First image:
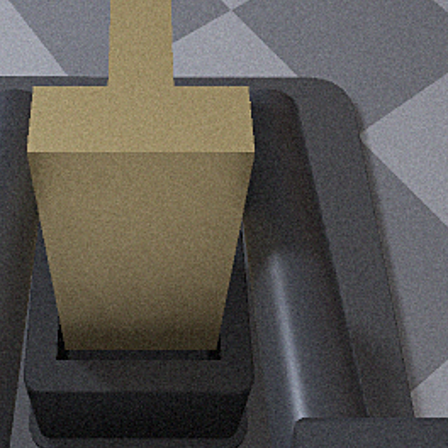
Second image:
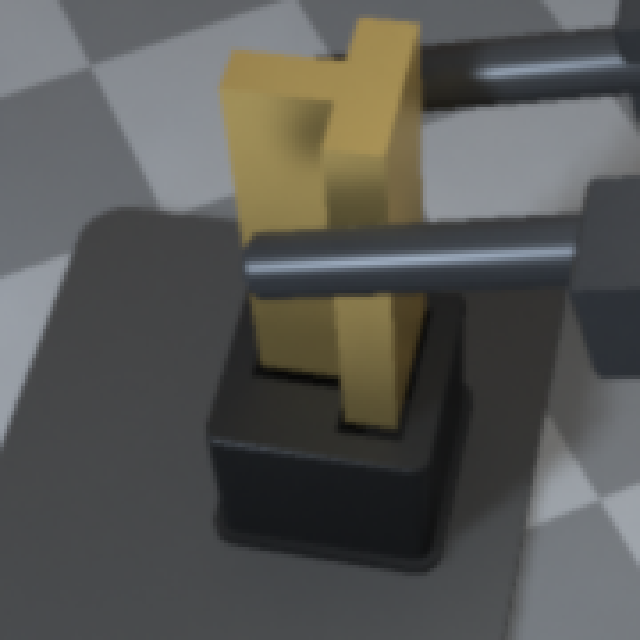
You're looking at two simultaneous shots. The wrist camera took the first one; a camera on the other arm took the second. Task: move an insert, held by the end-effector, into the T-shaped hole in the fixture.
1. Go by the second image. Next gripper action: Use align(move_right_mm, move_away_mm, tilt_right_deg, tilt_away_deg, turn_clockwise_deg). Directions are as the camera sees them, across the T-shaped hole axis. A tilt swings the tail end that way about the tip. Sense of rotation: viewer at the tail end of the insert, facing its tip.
align(-0.2, -0.3, 0, 0, 0)
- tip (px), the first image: (140, 276)
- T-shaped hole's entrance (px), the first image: (139, 278)
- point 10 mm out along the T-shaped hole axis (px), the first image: (139, 258)
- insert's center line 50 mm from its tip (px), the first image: (140, 149)
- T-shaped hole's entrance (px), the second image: (337, 363)
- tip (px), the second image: (338, 357)
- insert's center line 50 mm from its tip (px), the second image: (322, 180)
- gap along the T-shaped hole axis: 1.6 mm
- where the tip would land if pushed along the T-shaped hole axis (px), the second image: (338, 362)
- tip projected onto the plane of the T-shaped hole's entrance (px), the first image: (140, 279)
